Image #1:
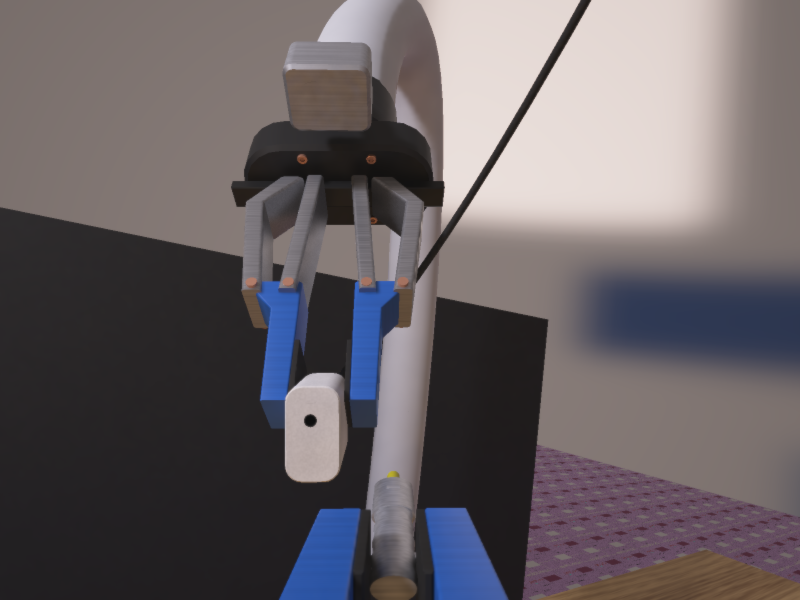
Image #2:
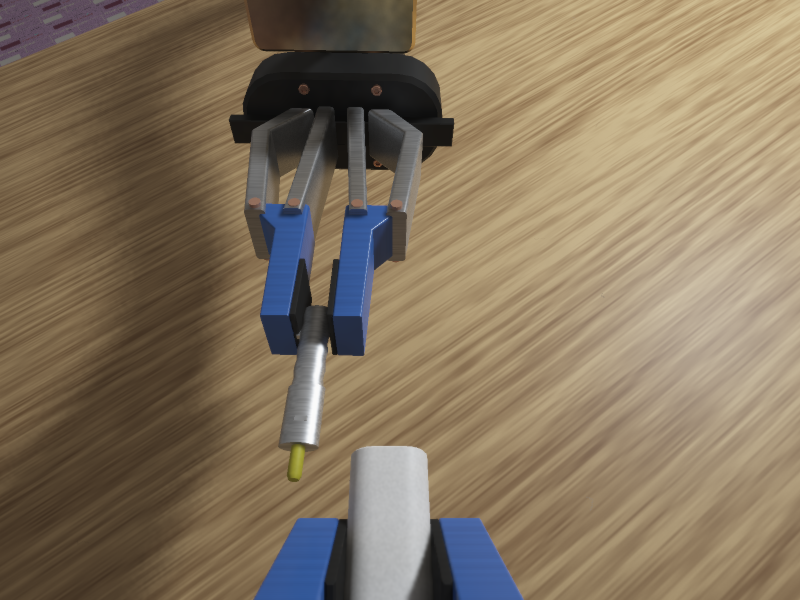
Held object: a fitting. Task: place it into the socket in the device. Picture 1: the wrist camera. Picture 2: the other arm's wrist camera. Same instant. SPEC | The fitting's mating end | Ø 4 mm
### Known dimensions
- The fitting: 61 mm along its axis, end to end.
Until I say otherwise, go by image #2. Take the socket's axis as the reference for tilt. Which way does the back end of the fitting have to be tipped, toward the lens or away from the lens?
Toward the lens
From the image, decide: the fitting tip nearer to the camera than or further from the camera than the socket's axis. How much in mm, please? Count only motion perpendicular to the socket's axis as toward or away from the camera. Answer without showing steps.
further, 19.7 mm
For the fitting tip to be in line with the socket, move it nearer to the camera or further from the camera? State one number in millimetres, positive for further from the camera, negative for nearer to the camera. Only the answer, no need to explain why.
-19.7
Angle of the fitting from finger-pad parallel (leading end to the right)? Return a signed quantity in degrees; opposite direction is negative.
0
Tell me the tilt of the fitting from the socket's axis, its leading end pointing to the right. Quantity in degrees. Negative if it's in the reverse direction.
-1
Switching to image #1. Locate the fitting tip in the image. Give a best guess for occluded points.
(393, 475)
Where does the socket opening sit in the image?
(310, 420)
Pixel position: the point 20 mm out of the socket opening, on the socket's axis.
(299, 436)
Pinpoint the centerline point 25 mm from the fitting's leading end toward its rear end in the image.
(393, 510)
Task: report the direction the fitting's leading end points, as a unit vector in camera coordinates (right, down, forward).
[-0.01, -0.03, 1.00]
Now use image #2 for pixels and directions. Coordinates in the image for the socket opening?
(391, 464)
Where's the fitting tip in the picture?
(293, 480)
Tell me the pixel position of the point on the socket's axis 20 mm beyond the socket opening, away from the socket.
(391, 391)
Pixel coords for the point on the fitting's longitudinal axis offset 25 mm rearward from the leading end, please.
(305, 399)
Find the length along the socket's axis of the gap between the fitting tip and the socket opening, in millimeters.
2.4 mm
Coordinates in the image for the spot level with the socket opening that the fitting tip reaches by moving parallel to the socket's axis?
(292, 488)
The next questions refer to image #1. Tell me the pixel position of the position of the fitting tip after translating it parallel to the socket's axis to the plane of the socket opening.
(393, 473)
